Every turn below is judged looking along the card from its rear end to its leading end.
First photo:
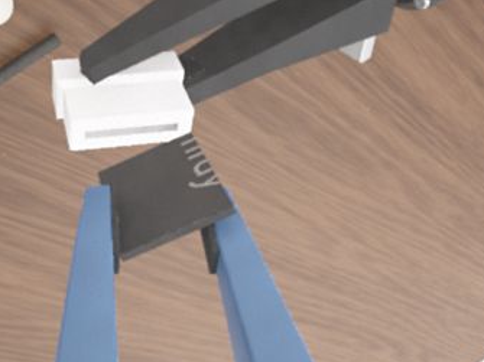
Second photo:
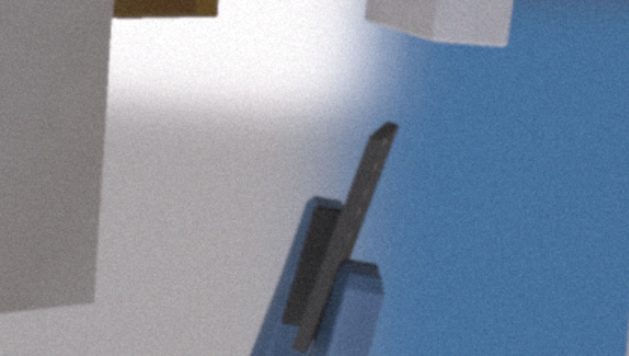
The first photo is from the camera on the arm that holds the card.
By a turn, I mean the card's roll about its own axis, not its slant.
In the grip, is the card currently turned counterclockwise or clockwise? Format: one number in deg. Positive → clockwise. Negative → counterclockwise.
-23.9
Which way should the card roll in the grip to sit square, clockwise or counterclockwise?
clockwise
